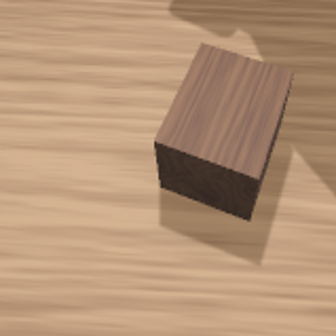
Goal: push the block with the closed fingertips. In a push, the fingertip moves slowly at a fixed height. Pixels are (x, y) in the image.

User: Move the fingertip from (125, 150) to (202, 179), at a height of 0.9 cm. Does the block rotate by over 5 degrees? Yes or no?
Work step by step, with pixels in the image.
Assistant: In the image, it goes mostly right.
The center of mass is at (225, 130). Projected to the push's height, it's at (224, 145).
The push's line passes below the center of mass.
Pushing right, below the center of mass, turns it counterclockwise.
Answer: Yes
